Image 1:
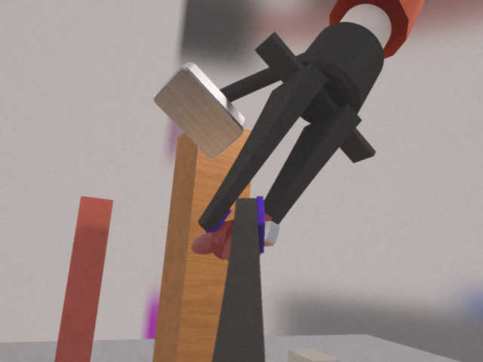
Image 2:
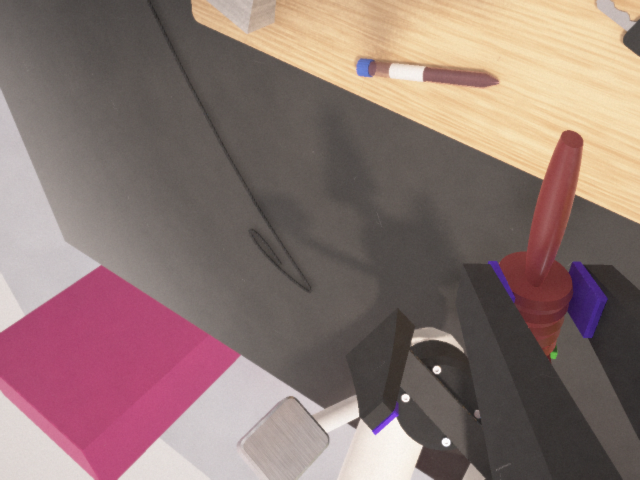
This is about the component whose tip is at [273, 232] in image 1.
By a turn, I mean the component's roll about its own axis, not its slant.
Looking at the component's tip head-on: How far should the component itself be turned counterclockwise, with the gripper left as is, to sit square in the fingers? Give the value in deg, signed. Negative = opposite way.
-16

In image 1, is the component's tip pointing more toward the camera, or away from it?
toward
